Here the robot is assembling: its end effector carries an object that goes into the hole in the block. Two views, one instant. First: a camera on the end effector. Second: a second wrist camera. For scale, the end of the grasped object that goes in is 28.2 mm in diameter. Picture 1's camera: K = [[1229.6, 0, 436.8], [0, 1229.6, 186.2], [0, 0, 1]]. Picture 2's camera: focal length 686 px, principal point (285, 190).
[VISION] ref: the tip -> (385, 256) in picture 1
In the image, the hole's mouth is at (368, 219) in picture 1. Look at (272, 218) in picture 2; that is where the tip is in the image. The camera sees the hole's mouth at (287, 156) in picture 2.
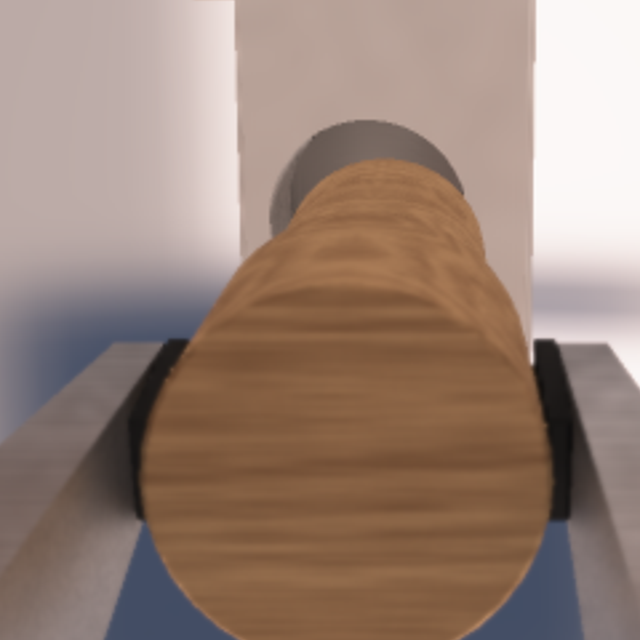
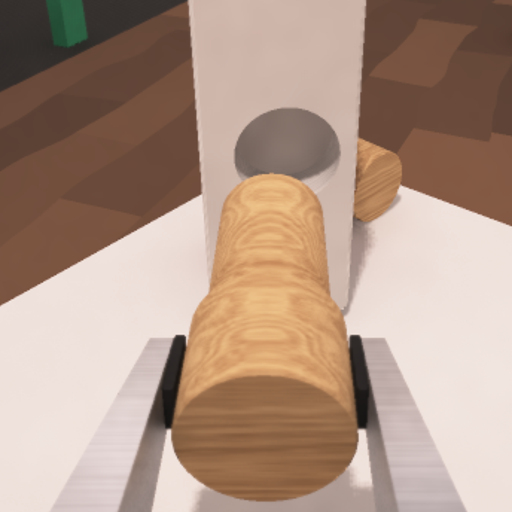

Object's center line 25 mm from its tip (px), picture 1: (376, 306)
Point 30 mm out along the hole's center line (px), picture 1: (341, 258)
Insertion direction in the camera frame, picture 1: [0.07, -0.16, 0.98]
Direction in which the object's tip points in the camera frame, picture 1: [0.00, -0.19, 0.98]
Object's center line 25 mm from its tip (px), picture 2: (270, 272)
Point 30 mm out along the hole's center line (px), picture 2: (295, 206)
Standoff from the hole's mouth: 34 mm
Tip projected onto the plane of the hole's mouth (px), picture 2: (266, 161)
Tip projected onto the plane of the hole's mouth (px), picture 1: (407, 212)
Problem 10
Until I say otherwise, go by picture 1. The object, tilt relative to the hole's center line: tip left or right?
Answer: Left
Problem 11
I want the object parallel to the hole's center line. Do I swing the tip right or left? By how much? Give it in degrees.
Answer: 4° right
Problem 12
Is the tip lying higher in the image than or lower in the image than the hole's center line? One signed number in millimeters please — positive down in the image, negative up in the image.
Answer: -1
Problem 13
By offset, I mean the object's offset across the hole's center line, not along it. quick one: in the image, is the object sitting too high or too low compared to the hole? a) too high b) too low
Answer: a
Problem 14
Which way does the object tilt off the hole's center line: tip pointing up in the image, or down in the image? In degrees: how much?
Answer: 1° up
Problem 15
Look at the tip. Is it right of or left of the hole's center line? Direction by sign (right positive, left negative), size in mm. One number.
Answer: 7
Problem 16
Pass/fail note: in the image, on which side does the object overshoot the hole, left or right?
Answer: Right
